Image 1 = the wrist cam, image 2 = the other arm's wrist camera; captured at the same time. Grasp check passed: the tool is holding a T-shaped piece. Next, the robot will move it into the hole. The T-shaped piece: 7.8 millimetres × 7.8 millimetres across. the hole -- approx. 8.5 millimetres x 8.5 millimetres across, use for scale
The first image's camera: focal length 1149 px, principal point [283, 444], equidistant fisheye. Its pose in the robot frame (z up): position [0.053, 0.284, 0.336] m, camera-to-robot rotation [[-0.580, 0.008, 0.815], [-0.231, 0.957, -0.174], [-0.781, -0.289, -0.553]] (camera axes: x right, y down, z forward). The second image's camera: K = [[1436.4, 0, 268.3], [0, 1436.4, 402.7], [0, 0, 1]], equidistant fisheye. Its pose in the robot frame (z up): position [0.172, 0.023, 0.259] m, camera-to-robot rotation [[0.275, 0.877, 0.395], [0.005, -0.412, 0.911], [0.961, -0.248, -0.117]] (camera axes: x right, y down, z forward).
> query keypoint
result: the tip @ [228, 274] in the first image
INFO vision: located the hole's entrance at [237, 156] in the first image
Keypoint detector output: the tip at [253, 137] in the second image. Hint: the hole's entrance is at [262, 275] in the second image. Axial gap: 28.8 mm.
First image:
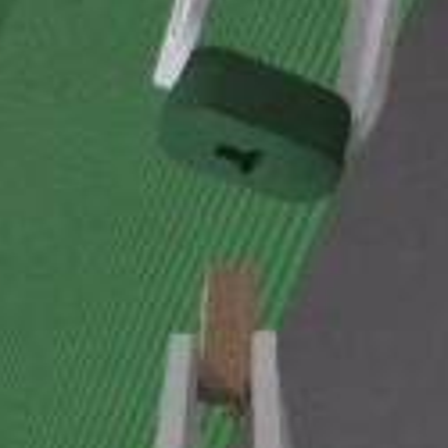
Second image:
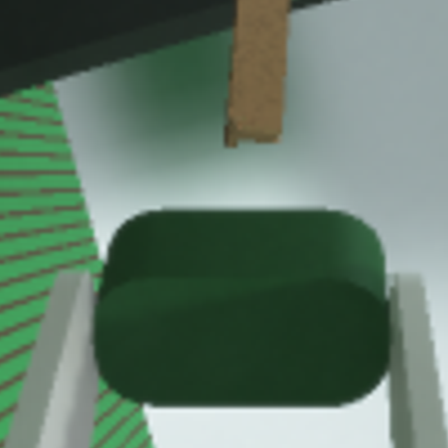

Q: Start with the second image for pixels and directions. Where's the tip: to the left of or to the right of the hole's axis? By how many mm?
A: 2 mm left
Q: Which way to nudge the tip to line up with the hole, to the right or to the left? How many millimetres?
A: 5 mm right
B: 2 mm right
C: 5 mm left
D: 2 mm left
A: B
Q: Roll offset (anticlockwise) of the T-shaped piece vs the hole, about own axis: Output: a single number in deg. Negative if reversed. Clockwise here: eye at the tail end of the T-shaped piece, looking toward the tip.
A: 9
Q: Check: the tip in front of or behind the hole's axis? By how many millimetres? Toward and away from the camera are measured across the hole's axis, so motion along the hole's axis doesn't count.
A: 5 mm in front
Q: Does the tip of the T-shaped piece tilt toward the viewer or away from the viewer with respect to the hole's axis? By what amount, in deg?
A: 30° away
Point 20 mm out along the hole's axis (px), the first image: [217, 242]
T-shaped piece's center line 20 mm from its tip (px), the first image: [226, 336]
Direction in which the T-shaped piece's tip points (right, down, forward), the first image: [-0.02, -0.62, 0.78]
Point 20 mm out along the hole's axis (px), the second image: [265, 198]
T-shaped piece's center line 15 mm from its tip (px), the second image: [259, 52]
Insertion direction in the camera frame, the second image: [-0.02, 0.61, -0.79]
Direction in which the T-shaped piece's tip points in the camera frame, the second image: [-0.05, 0.93, -0.38]
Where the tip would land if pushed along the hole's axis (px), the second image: [246, 241]
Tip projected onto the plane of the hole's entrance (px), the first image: [257, 146]
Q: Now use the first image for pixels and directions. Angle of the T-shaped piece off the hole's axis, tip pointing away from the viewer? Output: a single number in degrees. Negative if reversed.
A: 30
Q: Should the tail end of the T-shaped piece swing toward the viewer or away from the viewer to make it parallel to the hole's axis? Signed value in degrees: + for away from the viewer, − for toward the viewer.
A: 30
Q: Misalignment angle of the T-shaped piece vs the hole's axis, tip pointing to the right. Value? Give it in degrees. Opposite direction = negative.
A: -5
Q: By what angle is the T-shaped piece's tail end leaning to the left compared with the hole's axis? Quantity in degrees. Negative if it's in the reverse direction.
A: -5
